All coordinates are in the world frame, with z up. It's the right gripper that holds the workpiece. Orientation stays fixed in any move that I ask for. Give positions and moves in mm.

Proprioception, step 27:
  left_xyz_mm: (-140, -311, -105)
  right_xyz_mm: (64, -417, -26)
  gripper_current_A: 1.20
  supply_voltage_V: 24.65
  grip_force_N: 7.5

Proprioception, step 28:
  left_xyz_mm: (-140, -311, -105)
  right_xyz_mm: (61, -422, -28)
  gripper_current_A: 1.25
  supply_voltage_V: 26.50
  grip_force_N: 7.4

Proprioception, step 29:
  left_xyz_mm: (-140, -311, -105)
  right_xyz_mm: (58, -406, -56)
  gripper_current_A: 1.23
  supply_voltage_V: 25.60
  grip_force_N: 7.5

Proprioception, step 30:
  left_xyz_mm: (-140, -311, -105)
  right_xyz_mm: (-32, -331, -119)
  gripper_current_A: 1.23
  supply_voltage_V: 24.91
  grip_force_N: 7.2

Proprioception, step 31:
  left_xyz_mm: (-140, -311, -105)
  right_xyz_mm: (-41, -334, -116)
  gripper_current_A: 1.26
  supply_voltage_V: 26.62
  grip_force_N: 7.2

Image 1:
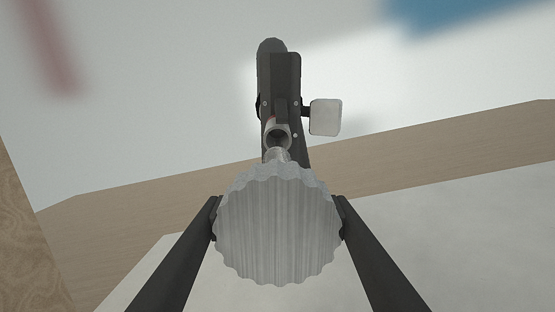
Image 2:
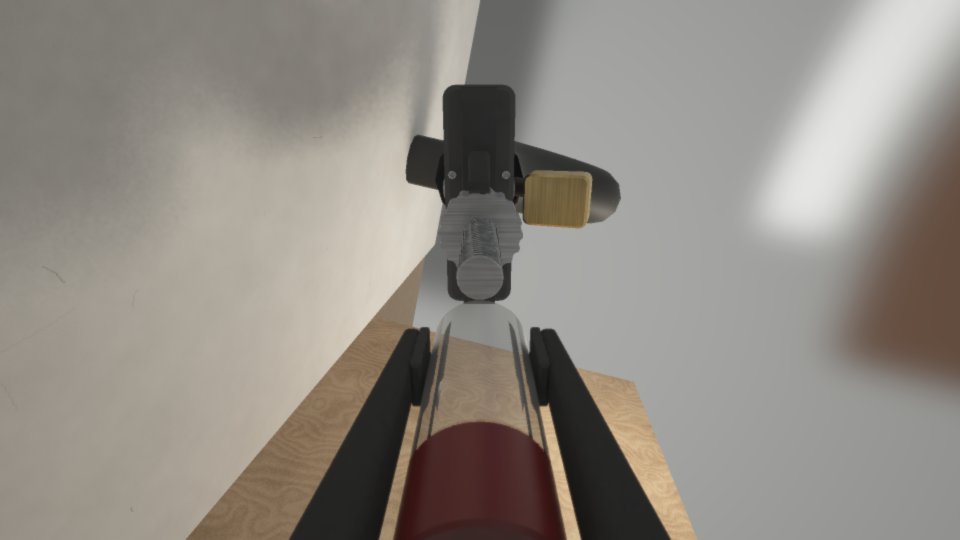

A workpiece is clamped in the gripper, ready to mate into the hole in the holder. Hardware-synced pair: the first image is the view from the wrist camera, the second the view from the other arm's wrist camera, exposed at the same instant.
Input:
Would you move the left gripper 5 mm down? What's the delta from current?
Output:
(0, 0, -5)
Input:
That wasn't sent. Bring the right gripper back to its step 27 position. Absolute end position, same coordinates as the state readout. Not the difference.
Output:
(64, -417, -26)
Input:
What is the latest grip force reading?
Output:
7.2 N
